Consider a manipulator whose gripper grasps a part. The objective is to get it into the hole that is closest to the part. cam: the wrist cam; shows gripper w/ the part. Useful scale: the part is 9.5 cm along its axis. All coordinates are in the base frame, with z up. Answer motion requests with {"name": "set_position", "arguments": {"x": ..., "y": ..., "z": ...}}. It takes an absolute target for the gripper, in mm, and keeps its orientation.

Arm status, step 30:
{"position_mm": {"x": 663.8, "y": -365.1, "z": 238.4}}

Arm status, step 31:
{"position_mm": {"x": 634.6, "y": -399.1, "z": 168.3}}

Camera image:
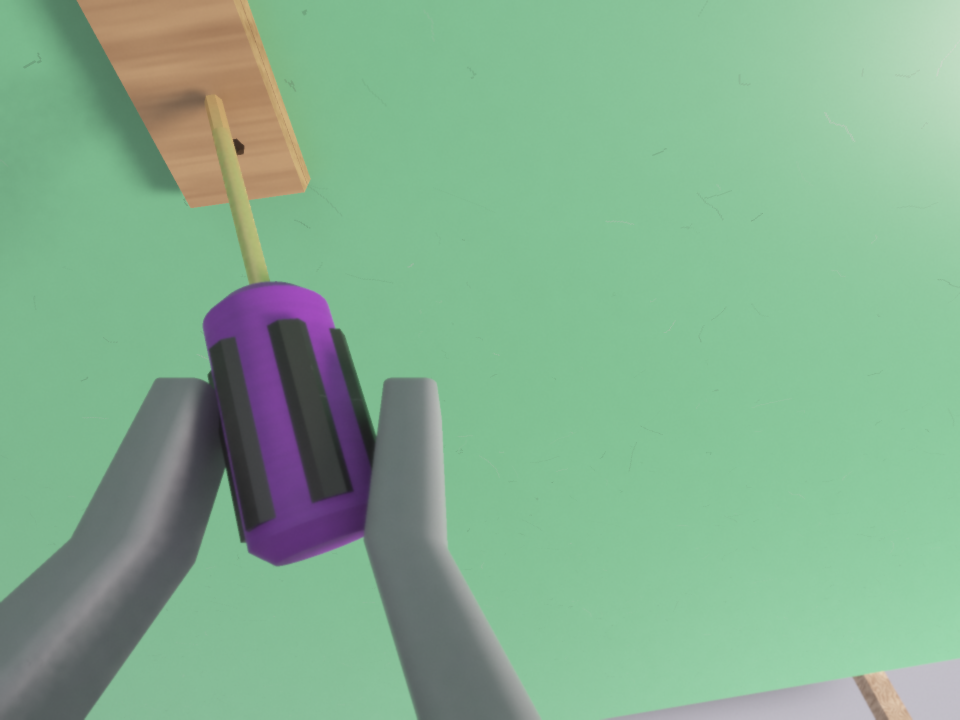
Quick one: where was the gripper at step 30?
{"x": 663.8, "y": -365.1, "z": 238.4}

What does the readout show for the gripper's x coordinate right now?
634.6 mm
